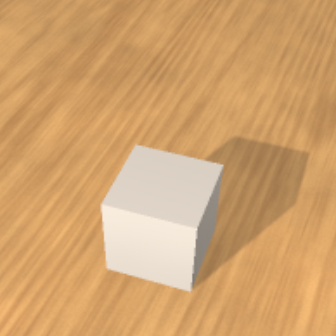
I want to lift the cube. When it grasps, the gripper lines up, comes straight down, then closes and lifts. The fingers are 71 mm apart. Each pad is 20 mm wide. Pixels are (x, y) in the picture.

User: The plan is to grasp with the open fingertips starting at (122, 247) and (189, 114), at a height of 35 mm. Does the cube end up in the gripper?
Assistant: No
